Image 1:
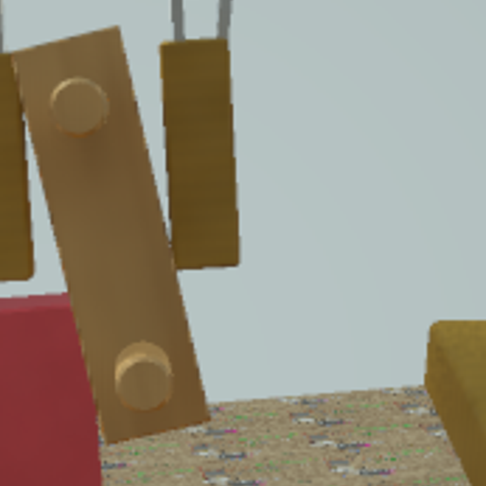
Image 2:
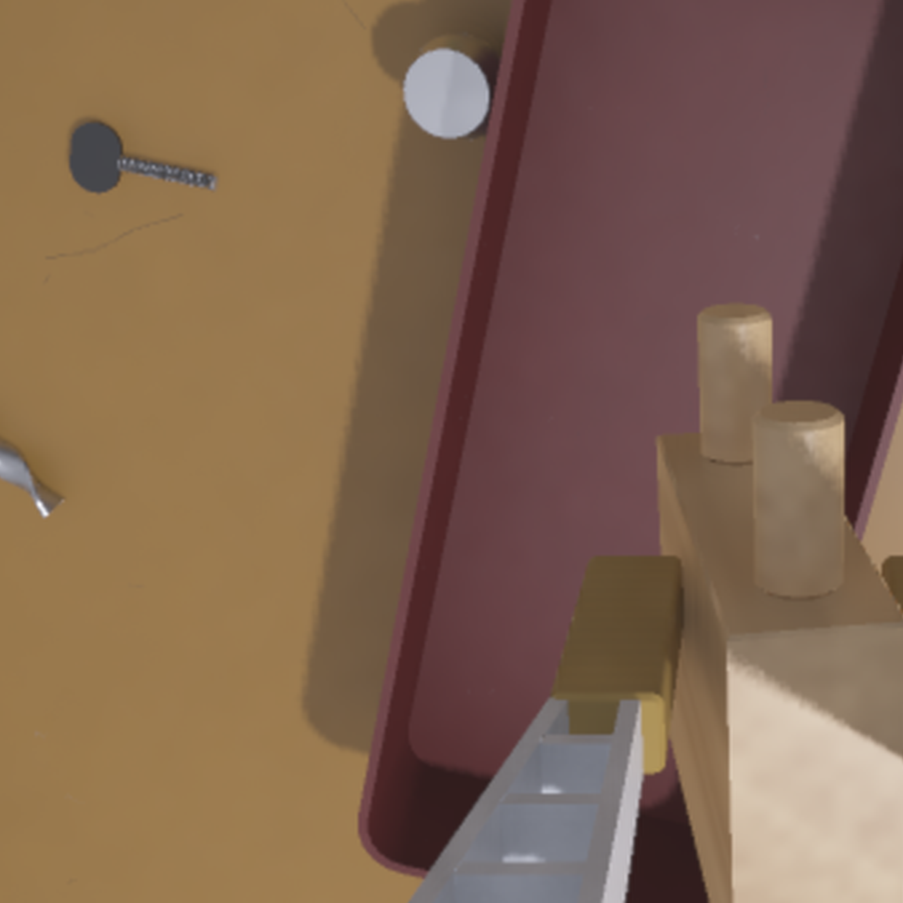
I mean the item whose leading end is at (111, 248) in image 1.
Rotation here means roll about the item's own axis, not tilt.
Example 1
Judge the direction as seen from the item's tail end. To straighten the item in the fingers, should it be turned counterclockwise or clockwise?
Counterclockwise
